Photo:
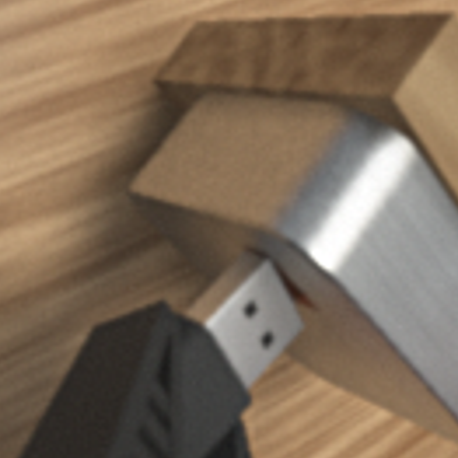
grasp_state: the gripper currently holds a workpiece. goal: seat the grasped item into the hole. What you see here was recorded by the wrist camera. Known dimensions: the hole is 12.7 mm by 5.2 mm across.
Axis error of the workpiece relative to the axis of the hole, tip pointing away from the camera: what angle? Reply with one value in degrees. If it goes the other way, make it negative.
11

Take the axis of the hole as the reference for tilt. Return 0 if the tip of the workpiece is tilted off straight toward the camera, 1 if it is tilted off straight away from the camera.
1

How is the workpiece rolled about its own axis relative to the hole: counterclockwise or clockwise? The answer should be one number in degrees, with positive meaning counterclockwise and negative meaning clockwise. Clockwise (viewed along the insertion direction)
-4

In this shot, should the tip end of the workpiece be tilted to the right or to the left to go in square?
It should be tilted to the left.

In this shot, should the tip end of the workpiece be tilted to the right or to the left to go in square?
It should be tilted to the left.
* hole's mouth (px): (281,278)
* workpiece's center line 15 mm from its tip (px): (196,374)
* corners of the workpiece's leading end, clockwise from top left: (244,249), (270,257), (305,326), (280,317)
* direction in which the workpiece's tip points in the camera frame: [0.66, -0.69, 0.29]
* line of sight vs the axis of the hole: 76°
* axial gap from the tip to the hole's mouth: 1.5 mm
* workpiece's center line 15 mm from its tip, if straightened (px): (204,386)
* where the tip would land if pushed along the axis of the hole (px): (282,279)
